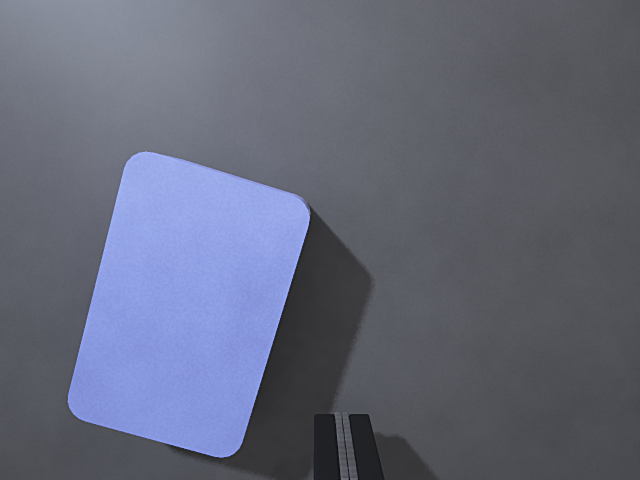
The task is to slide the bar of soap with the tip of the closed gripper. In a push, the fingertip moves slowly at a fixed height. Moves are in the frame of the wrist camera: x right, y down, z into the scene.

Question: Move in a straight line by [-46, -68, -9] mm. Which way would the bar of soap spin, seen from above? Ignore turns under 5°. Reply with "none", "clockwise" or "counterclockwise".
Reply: counterclockwise

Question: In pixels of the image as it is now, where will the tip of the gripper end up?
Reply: [204, 246]

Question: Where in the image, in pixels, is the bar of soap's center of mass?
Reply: [197, 300]

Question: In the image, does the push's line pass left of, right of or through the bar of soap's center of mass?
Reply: Right of it
